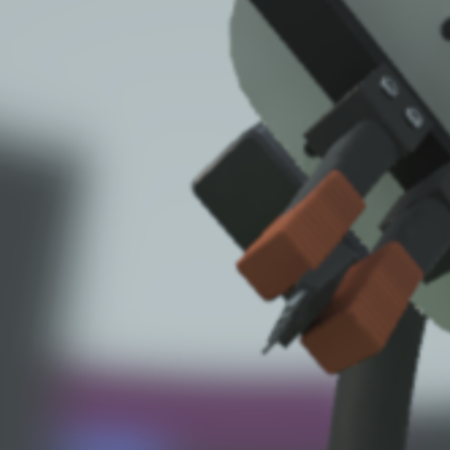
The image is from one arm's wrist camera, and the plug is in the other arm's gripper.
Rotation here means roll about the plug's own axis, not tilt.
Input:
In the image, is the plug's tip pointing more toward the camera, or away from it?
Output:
Toward
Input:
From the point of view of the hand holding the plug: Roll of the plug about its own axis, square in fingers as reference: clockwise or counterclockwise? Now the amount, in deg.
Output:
Clockwise, 23°
